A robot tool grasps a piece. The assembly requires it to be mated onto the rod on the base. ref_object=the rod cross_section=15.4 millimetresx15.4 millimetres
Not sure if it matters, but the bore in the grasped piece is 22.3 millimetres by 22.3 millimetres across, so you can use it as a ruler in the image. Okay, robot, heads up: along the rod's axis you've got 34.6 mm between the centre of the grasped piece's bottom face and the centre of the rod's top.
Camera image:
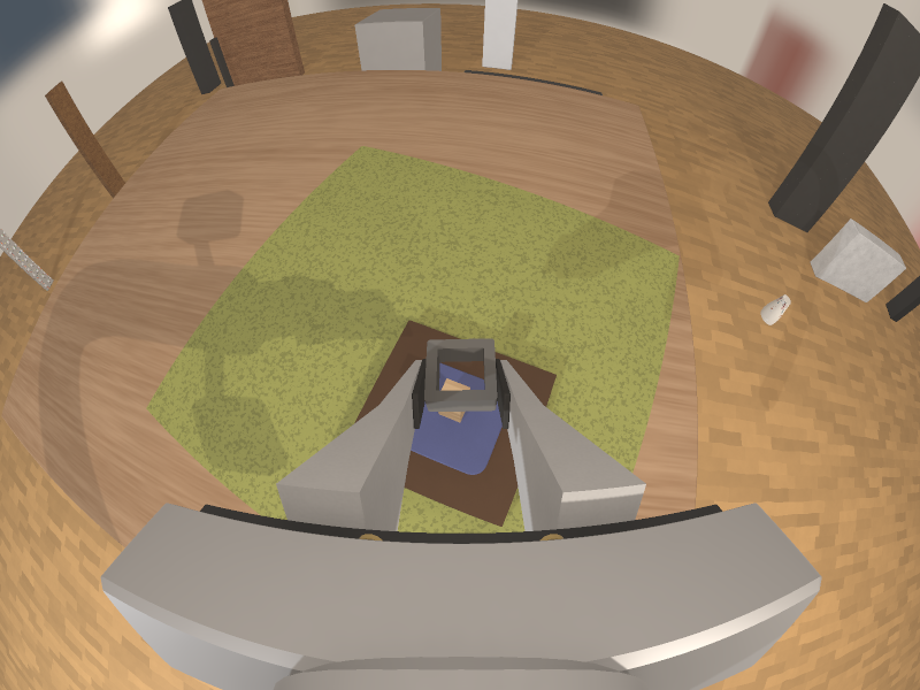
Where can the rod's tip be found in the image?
(453, 394)
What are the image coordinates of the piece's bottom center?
(461, 381)
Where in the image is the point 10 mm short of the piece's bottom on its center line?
(460, 371)
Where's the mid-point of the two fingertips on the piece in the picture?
(461, 373)
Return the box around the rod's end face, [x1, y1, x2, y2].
[436, 378, 470, 410]
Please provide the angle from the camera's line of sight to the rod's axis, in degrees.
19 degrees
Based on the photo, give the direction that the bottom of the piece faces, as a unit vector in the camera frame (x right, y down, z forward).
[0.05, 0.54, 0.84]
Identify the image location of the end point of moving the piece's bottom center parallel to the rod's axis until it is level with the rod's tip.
(461, 401)
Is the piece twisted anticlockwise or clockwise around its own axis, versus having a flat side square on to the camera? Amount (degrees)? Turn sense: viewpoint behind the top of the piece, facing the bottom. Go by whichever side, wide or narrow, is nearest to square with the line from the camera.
clockwise, 5 degrees
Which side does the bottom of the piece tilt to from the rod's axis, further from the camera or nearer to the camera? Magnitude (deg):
nearer, 6 degrees
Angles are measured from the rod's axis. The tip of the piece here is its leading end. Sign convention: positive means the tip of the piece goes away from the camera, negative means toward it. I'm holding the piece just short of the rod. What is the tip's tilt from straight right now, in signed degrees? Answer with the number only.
-6
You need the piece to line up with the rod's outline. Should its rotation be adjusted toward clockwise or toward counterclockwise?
It should be adjusted toward clockwise.
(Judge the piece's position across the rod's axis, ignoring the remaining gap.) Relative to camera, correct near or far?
Far
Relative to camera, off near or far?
Near
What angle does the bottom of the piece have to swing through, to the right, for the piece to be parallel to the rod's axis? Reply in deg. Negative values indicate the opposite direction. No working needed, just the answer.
-3
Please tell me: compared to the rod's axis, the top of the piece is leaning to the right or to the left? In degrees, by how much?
left, 3 degrees
